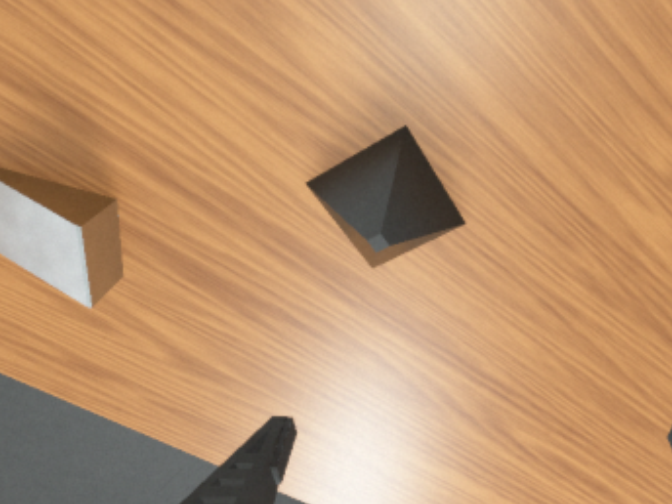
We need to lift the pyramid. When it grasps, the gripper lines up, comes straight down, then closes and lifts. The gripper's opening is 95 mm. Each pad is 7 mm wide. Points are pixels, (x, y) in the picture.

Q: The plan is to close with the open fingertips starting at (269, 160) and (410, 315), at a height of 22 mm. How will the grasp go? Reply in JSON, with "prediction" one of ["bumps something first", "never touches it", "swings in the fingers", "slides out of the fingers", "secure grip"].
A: {"prediction": "never touches it"}
